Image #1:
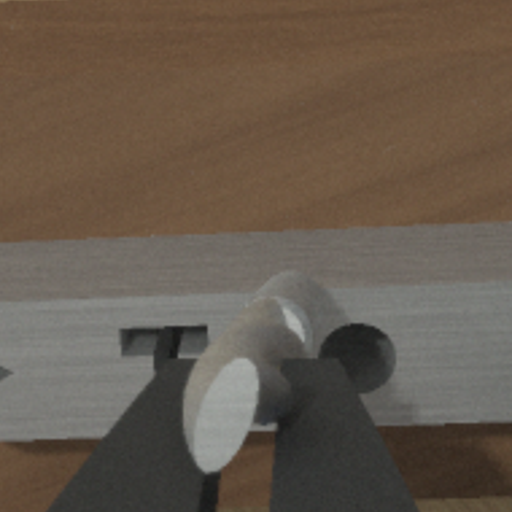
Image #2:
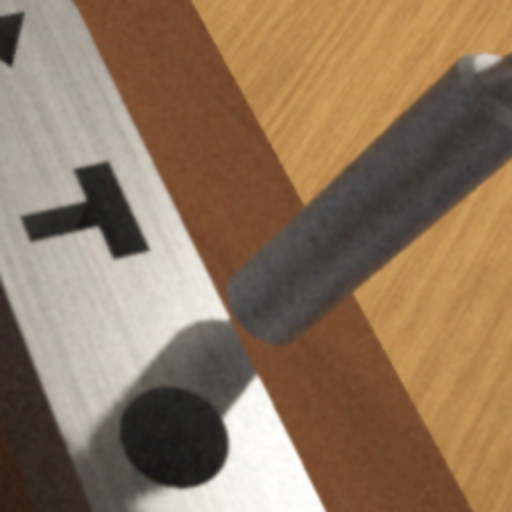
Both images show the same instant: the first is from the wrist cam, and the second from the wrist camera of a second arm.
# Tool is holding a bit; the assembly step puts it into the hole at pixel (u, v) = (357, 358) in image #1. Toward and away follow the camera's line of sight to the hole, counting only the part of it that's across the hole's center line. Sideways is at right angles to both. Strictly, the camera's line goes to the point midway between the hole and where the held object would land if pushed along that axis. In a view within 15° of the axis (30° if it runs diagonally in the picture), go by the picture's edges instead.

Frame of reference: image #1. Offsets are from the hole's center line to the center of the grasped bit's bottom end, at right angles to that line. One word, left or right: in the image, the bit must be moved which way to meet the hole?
right
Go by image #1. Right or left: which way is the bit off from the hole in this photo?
It's off to the left.
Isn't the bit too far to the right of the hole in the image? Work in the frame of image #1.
No
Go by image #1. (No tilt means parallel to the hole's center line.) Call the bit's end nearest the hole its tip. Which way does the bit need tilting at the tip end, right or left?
Left
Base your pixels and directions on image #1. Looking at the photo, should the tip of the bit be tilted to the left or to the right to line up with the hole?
To the left.
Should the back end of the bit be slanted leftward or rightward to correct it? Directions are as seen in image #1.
It should be slanted rightward.
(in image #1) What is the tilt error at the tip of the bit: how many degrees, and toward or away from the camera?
21.4° away from the camera
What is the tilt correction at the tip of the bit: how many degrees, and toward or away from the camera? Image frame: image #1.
21.4° toward the camera
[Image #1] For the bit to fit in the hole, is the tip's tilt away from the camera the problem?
Yes
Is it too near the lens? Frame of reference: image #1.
Yes
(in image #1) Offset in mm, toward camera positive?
13.2 mm
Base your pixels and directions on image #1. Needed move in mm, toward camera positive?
-13.2 mm
